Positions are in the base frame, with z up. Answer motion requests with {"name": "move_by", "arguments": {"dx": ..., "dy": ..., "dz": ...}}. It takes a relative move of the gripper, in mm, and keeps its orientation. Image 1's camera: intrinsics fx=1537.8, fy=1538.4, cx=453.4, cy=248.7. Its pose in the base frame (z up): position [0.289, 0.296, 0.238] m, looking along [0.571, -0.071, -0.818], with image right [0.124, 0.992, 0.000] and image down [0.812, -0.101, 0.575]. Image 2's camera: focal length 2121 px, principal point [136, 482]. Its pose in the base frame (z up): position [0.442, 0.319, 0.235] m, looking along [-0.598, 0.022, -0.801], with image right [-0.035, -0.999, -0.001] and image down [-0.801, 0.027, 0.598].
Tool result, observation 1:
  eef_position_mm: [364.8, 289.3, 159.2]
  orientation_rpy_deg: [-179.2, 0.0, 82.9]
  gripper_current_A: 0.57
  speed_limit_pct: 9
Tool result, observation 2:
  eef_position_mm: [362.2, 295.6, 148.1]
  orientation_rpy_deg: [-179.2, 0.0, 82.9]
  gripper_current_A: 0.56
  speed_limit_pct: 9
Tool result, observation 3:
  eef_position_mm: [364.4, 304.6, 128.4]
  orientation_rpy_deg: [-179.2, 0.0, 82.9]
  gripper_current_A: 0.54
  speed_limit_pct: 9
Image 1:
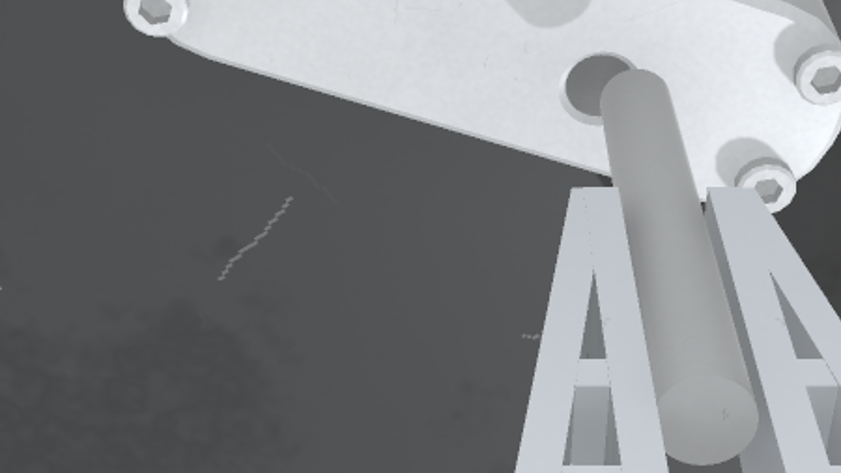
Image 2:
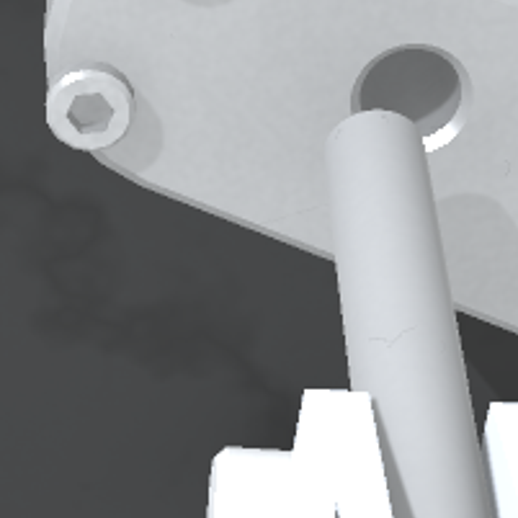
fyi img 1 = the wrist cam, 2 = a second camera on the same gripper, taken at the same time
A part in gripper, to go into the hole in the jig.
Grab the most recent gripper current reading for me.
0.54 A

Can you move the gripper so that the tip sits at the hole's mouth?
{"name": "move_by", "arguments": {"dx": 1.2, "dy": -3.2, "dz": -5.6}}

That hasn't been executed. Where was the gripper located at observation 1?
[364.8, 289.3, 159.2]

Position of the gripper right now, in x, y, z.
[364.4, 304.6, 128.4]
